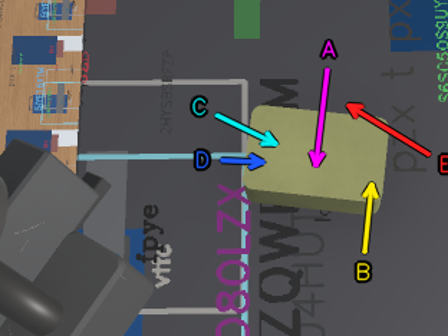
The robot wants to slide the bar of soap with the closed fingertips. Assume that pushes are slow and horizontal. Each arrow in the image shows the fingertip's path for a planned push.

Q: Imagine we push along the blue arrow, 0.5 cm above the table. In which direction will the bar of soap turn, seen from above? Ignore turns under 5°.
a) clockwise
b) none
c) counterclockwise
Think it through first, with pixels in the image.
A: The push goes from (222, 160) to (262, 162).
In the image, it goes mostly right.
The center of mass is at (316, 160). Projected to the push's height, it's at (316, 165).
The push's line passes through the center of mass.
Pushing right, through the center of mass, slides it with almost no turn.
Answer: b
